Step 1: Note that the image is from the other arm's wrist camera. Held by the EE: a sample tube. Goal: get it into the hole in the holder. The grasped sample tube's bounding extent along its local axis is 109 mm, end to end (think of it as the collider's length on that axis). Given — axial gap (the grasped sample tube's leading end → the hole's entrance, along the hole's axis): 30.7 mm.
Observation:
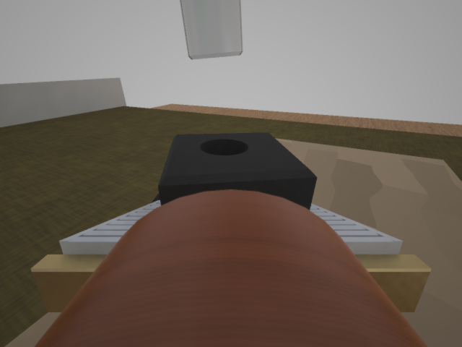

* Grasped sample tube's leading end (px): (215,57)
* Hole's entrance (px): (224,146)
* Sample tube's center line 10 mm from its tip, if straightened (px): (215,19)
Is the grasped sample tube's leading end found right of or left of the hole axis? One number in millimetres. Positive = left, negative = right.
2.8
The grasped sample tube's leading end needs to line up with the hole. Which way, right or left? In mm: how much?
Right, 2.8 mm
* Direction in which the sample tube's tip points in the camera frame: [0.08, 0.87, 0.48]
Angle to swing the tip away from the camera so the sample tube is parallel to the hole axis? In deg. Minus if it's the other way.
-2.1
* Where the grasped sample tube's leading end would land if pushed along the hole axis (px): (217,147)
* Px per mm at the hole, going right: 2.5
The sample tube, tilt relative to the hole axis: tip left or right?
Right
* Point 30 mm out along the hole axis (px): (224,60)
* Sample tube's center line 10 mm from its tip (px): (212,19)
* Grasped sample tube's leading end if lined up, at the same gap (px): (224,57)
